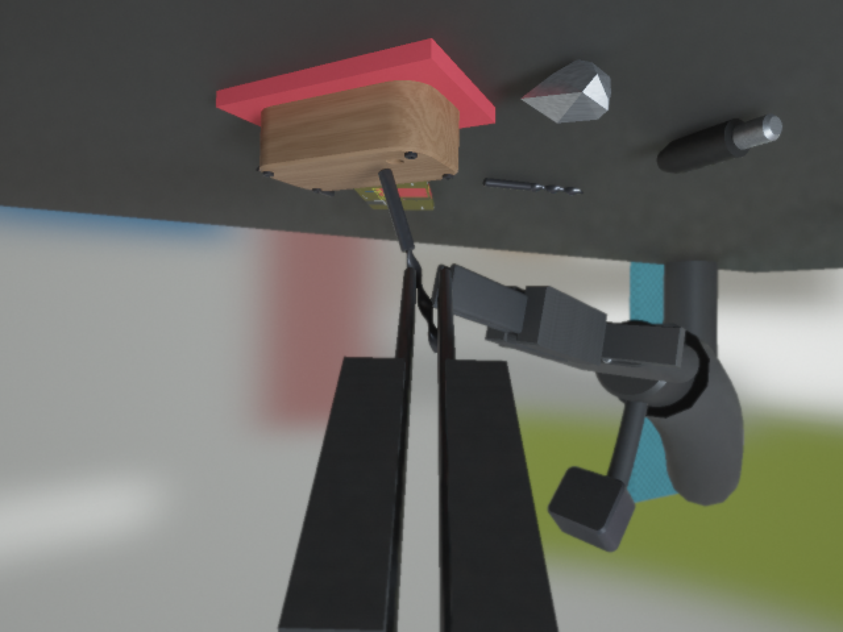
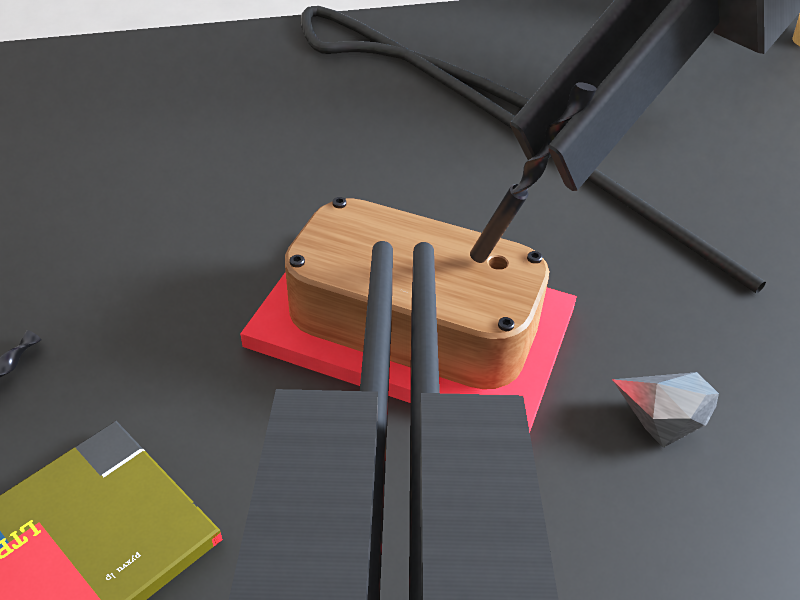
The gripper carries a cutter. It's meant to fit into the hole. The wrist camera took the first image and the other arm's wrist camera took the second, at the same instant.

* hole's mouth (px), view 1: [395, 161]
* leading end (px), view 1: [384, 170]
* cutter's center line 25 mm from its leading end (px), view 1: [405, 241]
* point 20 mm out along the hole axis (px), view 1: [393, 223]
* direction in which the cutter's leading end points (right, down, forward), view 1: [-0.29, -0.95, 0.08]
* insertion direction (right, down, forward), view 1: [0.03, -1.00, 0.01]
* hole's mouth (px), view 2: [497, 262]
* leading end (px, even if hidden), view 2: [477, 256]
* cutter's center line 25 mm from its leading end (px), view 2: [514, 198]
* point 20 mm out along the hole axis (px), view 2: [506, 204]
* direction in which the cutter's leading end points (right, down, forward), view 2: [-0.29, 0.53, 0.80]
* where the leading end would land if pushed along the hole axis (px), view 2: [476, 261]
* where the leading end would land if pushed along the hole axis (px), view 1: [384, 164]
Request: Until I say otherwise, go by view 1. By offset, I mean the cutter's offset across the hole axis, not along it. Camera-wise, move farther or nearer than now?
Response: Nearer
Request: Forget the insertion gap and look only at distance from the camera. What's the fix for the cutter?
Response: Move it toward the camera.
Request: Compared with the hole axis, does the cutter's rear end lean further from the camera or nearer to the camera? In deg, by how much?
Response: nearer, 6.0°
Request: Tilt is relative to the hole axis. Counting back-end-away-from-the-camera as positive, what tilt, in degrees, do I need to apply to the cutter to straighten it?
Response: 6.0 degrees
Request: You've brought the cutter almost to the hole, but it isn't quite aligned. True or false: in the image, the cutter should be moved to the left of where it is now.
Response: False
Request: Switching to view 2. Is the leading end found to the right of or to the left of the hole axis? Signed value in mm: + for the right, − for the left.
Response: -5.6
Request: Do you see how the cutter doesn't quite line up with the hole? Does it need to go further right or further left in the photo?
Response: It needs to go further right.
